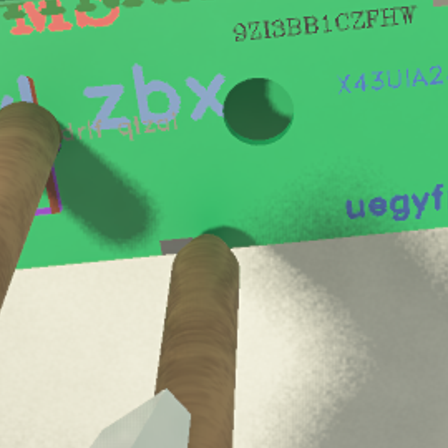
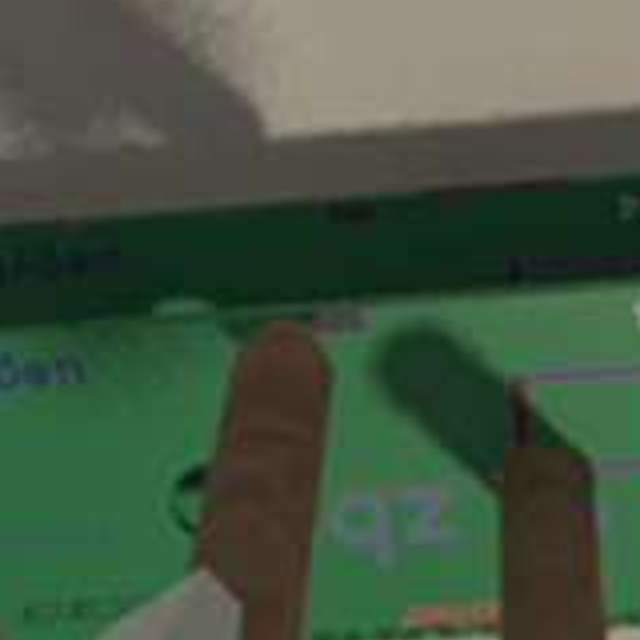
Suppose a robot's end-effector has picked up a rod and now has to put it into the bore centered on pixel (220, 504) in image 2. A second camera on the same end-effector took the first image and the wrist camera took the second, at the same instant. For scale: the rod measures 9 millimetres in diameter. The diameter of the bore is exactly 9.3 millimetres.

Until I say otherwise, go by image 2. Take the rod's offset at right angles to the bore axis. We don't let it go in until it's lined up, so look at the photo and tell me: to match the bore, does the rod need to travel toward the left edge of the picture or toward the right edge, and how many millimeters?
Toward the left edge, 3 mm

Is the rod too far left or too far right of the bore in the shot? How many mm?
Right, 3 mm

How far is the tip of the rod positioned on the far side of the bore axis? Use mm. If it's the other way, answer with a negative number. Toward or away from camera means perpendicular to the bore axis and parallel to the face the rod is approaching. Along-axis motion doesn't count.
-20

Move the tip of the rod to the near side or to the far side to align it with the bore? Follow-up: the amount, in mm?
far side, 20 mm
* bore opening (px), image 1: (258, 112)
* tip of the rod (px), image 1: (207, 252)
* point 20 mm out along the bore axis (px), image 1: (257, 171)
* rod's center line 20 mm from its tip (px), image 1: (201, 324)
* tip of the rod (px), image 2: (286, 347)
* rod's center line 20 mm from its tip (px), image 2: (267, 464)
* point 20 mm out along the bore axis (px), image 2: (195, 627)
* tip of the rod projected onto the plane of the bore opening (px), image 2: (289, 328)
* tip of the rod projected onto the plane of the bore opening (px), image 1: (208, 241)
